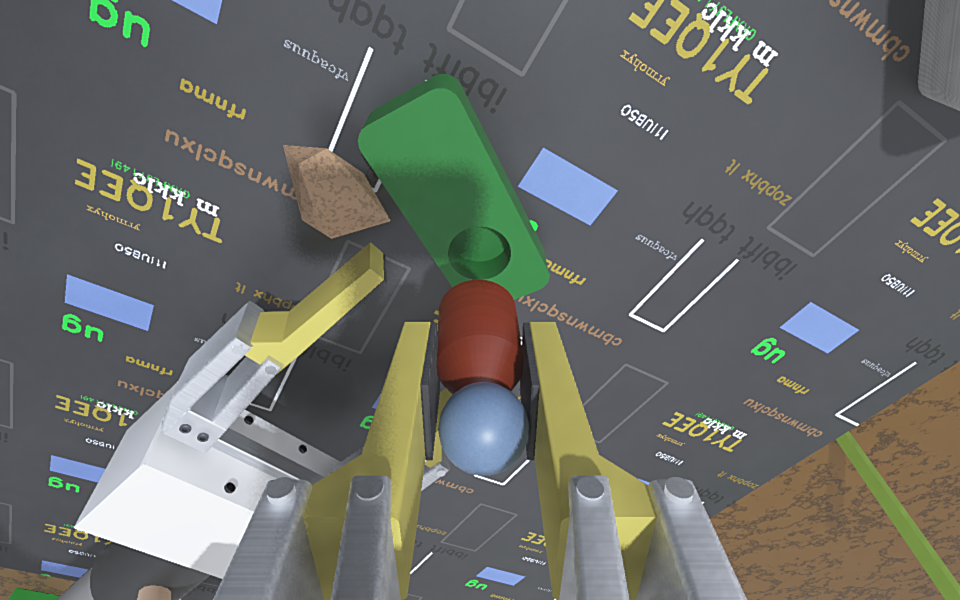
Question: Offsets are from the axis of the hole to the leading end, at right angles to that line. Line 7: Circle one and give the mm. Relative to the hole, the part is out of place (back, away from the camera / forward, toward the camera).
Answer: Forward, toward the camera, 17.2 mm
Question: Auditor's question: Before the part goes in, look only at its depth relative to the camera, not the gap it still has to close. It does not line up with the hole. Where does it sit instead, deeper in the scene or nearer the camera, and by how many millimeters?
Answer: Nearer the camera, 17.2 mm
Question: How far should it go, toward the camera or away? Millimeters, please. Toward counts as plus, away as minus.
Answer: -17.2 mm
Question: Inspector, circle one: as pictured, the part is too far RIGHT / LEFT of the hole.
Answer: Left
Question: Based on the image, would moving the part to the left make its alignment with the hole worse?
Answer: Yes
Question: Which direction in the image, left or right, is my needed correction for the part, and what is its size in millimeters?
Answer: Right, 1.1 mm
